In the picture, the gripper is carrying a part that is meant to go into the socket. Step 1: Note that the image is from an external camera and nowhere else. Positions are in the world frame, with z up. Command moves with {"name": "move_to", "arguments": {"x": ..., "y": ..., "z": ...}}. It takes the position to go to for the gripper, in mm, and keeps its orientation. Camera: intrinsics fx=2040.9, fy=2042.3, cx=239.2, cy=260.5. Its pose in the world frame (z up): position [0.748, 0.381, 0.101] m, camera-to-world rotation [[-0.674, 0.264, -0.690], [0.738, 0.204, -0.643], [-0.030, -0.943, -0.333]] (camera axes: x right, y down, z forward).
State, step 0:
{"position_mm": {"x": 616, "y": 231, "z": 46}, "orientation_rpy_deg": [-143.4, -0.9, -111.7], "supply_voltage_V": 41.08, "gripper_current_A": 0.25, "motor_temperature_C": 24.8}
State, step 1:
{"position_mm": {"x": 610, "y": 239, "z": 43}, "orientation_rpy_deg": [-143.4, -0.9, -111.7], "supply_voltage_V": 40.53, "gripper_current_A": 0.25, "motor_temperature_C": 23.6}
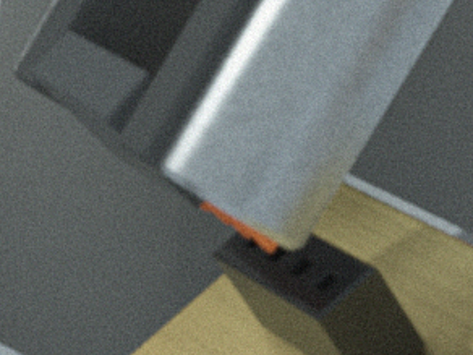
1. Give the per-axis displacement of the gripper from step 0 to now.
{"x": -6, "y": 8, "z": -3}

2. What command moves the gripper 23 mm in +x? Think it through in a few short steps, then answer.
Now at {"x": 610, "y": 239, "z": 43}
Move by {"x": 23, "y": 0, "z": 0}
x: 610 + 23 = 633
y: 239 + 0 = 239
z: 43 + 0 = 43
Answer: {"name": "move_to", "arguments": {"x": 633, "y": 239, "z": 43}}
